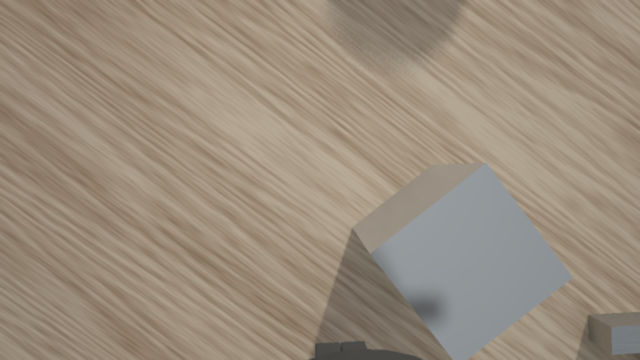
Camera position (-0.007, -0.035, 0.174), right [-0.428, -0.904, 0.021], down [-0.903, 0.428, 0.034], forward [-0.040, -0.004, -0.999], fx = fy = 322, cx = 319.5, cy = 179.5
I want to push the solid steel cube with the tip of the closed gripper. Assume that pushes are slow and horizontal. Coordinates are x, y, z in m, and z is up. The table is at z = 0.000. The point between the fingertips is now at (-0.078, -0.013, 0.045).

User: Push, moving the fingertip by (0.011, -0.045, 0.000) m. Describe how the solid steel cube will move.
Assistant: It slides along with almost no turn.

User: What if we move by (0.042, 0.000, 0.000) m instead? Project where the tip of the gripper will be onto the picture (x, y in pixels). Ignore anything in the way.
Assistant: (296, 258)

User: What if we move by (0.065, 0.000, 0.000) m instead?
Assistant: (271, 207)
